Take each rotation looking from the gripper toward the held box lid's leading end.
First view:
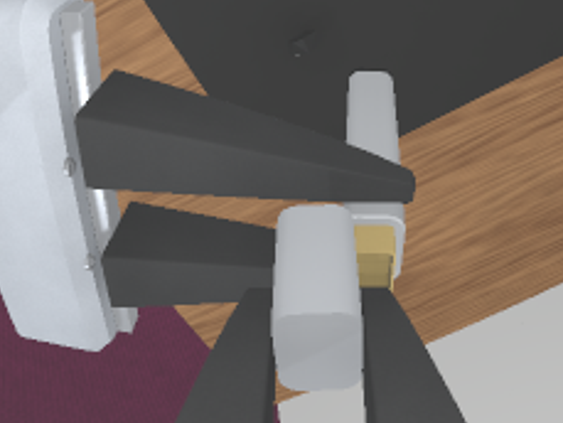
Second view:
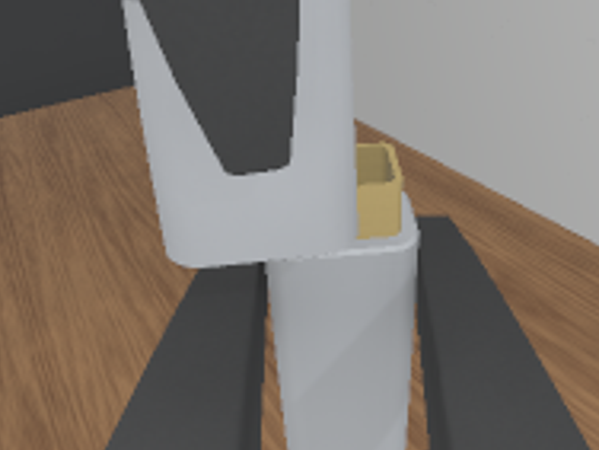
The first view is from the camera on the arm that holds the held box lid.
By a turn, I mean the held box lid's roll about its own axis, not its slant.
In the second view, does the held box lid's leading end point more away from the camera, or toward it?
Away
